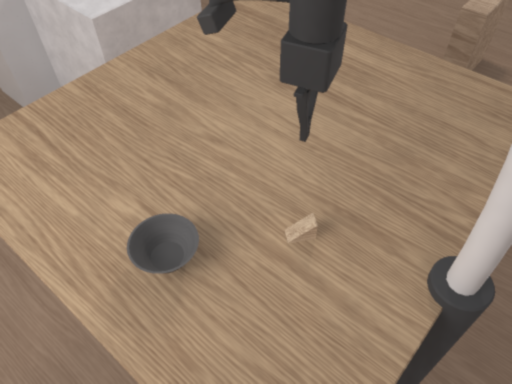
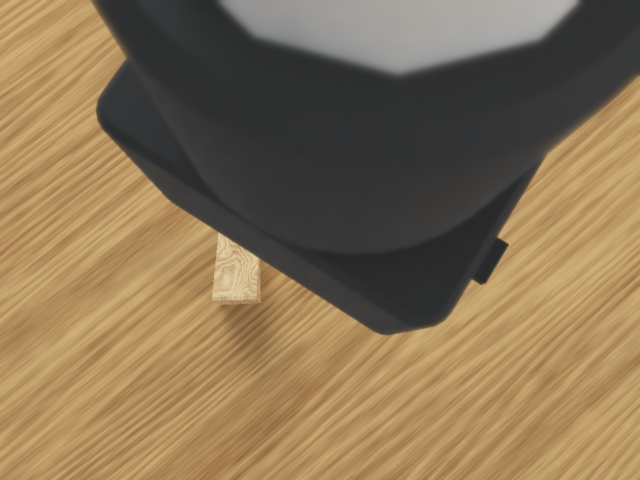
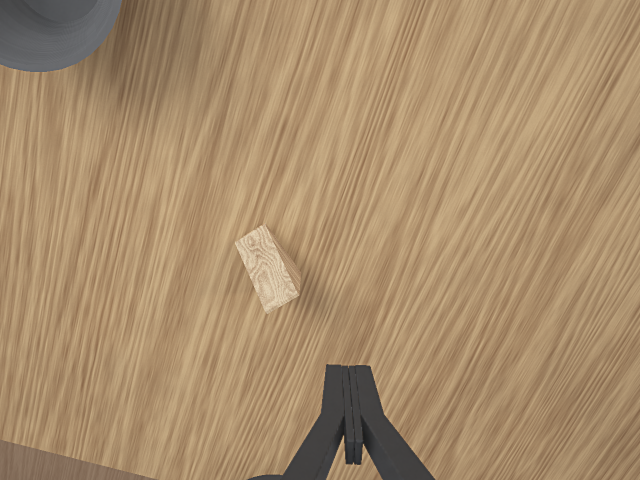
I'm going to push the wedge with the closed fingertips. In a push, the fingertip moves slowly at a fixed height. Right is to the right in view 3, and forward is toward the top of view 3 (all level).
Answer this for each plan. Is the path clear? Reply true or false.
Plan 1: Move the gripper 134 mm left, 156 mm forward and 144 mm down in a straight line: false
